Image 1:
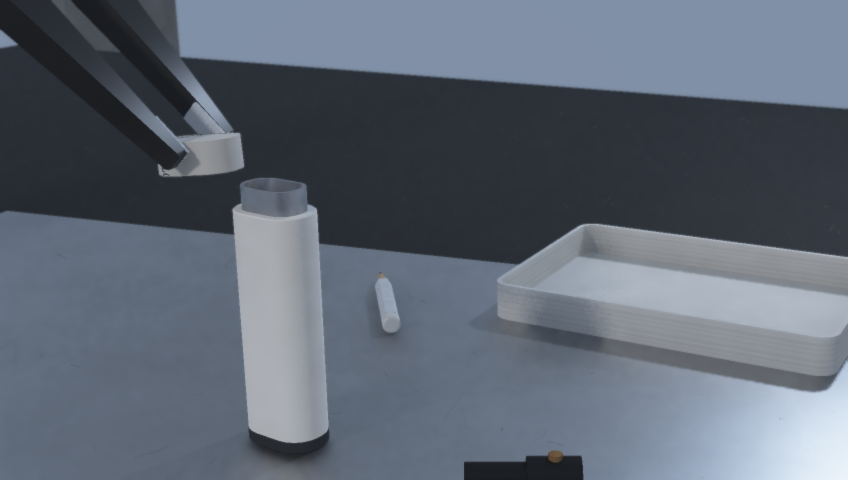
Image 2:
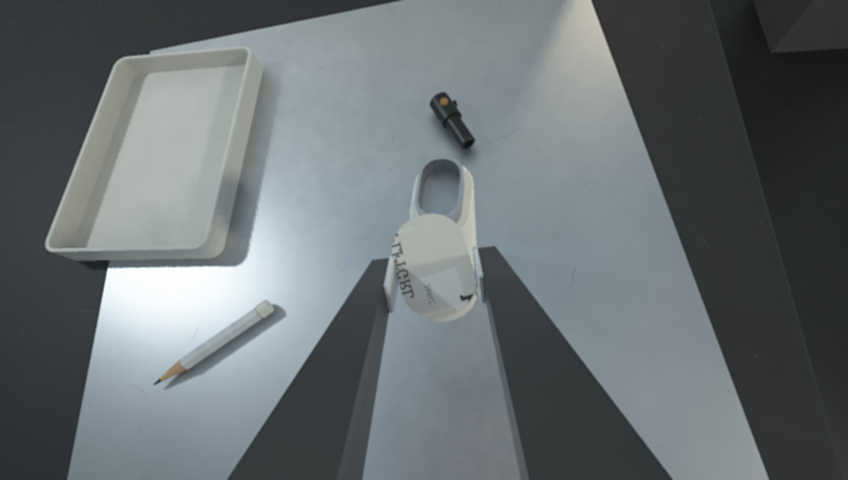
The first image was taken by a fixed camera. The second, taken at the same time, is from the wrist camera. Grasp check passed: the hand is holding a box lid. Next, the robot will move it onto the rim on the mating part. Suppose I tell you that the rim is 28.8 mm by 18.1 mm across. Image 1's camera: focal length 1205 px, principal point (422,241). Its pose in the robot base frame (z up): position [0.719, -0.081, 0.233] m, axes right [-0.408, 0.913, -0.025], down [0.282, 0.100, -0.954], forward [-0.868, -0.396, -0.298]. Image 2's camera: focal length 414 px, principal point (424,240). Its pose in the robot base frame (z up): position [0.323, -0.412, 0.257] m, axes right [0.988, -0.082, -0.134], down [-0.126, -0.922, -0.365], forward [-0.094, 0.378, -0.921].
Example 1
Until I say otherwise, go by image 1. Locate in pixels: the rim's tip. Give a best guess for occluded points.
(273,185)

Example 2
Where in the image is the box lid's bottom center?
(201,170)

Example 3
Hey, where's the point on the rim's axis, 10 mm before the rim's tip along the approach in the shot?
(271,161)

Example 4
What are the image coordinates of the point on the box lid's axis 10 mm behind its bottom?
(198,147)

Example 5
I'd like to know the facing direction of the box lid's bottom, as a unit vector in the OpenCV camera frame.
[0.09, 0.97, 0.21]

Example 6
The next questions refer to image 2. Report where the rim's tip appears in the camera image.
(439,186)

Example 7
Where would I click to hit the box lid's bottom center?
(438,272)

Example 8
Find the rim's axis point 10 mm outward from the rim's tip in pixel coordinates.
(436,173)

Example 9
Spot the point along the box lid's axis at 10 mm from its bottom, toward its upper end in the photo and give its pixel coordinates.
(434,266)

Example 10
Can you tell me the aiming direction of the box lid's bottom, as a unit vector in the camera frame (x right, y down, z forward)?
[0.18, 0.27, 0.95]

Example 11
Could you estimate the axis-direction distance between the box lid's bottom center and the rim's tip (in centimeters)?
0.2 cm

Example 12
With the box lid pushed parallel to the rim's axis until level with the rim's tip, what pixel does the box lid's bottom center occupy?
(439,274)

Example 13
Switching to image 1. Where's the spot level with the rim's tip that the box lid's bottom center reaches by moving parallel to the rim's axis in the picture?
(202,176)

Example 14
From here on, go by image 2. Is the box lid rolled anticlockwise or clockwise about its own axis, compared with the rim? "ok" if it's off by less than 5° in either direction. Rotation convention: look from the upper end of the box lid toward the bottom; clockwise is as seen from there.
anticlockwise

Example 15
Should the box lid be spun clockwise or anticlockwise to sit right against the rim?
clockwise

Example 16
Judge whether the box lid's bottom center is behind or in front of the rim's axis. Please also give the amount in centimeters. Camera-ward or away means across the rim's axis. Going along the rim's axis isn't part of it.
in front, 3.5 cm

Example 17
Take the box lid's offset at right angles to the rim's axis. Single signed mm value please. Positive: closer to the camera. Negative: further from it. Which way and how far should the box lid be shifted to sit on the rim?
-35

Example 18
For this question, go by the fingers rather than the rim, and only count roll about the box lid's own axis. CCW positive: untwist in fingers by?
-10°

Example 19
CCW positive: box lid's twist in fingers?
+10°

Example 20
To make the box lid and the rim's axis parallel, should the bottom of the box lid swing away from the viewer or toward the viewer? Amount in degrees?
toward, 5°

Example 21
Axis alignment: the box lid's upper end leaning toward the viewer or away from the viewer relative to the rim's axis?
toward

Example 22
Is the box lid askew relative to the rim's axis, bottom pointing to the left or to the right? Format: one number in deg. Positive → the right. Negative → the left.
4
